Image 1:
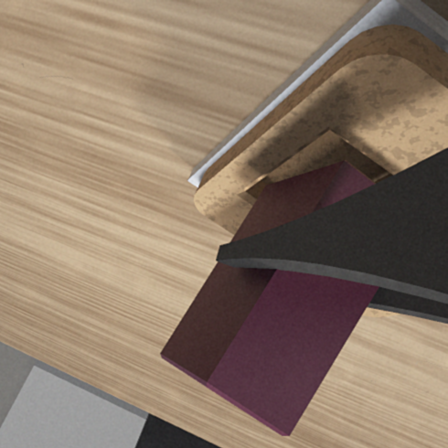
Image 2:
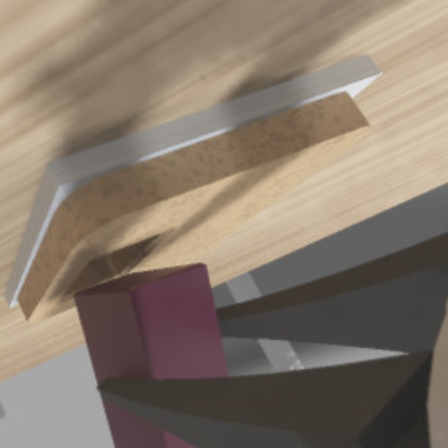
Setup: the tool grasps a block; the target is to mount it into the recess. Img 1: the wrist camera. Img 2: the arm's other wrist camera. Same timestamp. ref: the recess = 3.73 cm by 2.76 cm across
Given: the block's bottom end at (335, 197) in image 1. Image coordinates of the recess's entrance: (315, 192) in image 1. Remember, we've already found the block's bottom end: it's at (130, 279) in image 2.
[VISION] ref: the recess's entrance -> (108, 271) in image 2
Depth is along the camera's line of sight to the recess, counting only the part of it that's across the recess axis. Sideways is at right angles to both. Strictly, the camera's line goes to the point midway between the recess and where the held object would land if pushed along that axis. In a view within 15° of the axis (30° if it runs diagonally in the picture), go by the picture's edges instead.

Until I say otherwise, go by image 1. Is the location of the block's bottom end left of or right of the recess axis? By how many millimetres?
Right, 5.6 mm

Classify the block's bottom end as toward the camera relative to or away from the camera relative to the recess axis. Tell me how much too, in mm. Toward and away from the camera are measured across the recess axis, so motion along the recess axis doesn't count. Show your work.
Image 1: tip at (335, 197), recess at (315, 192)
Image 2: tip at (130, 279), recess at (108, 271)
Let g be the gap along the axis, d the offset away from image 1's camera, and s the offset to the right in image 1
s ≈ 5.6 mm
In image 1 it looks 0.5 mm out along the axis: 0.74 g + 0.68 d - 0.02 s = 0.5
In image 2 it looks 5.8 mm out along the axis: 0.98 g + 0.21 d - 0.02 s = 5.8
Solving: g = 7.6 mm, d = -7.4 mm
Answer: Toward, 7.4 mm

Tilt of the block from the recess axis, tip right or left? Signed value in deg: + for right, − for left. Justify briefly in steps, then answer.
Tip at (335, 197)
50 mm back along its center line: (245, 343)
If it were straight, that would be at (292, 347)
The difference has a component of 46.9 px left
At about 4.12 px/mm, that's 46.9 / 4.12 = 11.4 mm
Its back end leans asin(11.4 / 50) = 13° that way, so its tip points right
Answer: 13

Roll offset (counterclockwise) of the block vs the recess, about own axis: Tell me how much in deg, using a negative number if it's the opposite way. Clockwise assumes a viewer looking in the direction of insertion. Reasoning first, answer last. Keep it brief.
Across its tip, its midline runs from (304, 173) to (365, 220)
Matched to the recess, that would run from (303, 173) to (366, 220)
So it's rolled about 1° clockwise
Answer: -1

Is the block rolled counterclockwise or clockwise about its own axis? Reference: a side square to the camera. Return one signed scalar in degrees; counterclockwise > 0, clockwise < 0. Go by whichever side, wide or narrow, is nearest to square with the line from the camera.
-29

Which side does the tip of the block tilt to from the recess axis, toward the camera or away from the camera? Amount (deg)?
Toward, 16°

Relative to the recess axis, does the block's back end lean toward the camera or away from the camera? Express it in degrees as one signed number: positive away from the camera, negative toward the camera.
16

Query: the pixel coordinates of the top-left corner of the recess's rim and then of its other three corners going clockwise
(243, 194), (328, 134), (404, 188), (305, 236)

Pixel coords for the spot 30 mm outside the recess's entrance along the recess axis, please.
(291, 268)

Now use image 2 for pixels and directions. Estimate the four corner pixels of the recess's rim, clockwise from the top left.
(92, 261), (170, 231), (120, 278), (60, 302)

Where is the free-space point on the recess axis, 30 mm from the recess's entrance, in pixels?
(147, 346)

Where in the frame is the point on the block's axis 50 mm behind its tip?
(164, 415)

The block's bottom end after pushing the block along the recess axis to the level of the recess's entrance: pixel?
(120, 259)

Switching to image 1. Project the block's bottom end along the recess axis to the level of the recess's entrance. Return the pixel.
(340, 178)

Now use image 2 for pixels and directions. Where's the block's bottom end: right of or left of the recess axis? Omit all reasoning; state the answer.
Right
